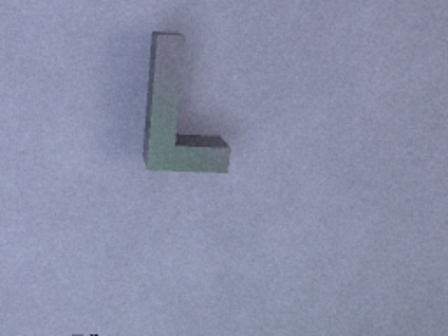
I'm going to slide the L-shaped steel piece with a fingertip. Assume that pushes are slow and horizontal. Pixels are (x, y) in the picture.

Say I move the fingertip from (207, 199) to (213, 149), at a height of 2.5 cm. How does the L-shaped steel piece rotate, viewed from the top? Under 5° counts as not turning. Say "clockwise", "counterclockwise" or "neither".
counterclockwise
